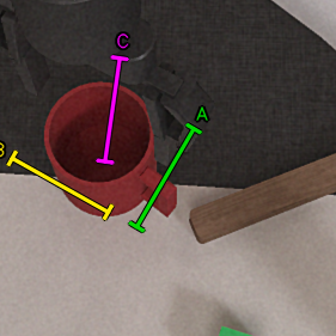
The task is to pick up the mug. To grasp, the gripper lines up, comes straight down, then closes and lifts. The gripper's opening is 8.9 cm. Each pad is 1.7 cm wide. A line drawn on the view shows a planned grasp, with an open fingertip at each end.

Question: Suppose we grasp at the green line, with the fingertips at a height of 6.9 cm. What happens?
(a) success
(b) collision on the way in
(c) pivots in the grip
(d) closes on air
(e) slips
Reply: a
